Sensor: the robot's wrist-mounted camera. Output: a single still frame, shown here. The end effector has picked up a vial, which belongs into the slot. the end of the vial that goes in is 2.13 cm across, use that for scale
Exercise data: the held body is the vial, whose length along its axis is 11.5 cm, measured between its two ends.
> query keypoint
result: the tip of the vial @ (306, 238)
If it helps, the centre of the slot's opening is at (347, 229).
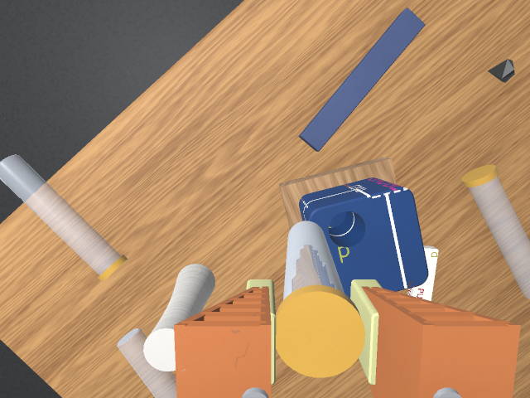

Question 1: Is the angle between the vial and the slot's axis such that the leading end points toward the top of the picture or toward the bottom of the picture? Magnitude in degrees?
Down, 2 degrees
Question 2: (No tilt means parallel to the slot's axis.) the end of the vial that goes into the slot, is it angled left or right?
right
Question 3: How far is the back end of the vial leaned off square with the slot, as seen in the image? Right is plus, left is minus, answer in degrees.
-6°
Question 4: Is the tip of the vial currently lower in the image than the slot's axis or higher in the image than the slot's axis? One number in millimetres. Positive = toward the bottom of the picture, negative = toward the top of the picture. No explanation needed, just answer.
2.6
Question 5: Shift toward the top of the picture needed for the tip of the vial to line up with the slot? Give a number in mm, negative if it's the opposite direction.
2.6
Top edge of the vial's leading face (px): (306, 222)
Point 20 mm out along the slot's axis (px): (355, 237)
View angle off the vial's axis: 14 degrees
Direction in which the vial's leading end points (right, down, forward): [0.08, -0.13, 0.99]
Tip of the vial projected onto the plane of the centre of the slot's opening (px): (303, 233)
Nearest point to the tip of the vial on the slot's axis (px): (351, 233)
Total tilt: 6 degrees
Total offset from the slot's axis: 26.5 mm
